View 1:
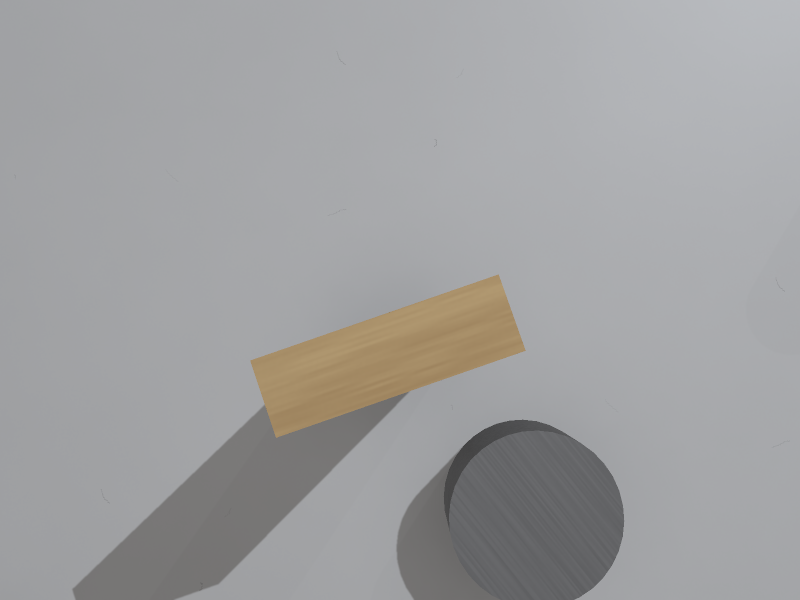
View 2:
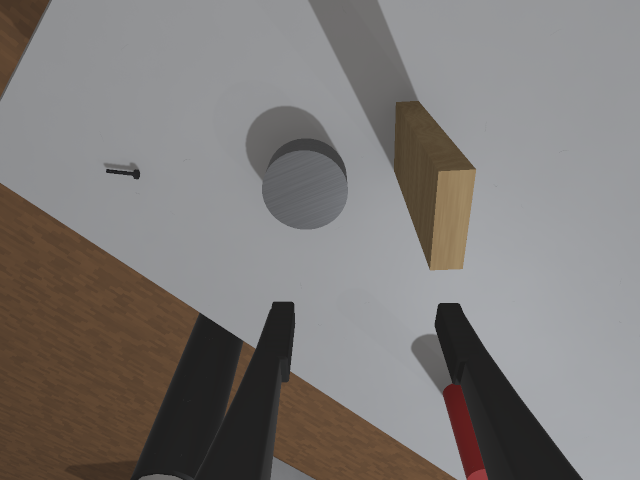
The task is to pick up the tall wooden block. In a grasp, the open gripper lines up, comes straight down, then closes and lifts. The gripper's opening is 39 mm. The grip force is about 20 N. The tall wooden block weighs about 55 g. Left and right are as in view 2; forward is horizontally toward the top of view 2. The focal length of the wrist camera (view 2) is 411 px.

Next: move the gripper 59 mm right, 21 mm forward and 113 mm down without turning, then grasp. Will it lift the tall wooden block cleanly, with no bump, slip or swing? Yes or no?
No

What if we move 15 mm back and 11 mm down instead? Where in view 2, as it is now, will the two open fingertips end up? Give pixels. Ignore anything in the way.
(298, 326) and (421, 327)

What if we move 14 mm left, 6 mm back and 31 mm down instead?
(262, 266) and (374, 267)

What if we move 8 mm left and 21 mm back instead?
(270, 366) and (398, 367)

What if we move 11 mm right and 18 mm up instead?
(334, 363) and (498, 365)
